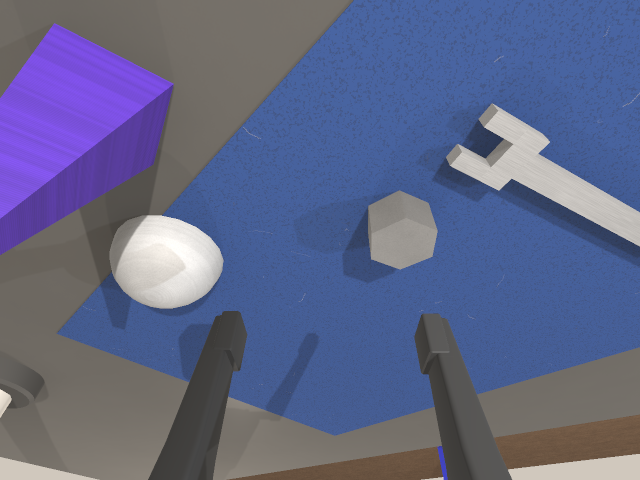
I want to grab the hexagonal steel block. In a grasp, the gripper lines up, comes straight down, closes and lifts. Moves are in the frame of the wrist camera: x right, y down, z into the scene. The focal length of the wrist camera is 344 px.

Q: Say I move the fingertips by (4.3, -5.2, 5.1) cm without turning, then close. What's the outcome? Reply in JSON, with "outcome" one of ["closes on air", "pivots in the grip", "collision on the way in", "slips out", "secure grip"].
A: {"outcome": "slips out"}

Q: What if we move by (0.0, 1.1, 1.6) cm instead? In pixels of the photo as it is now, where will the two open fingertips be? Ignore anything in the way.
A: (252, 341) and (406, 343)

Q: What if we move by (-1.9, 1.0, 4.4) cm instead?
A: (226, 322) and (354, 323)
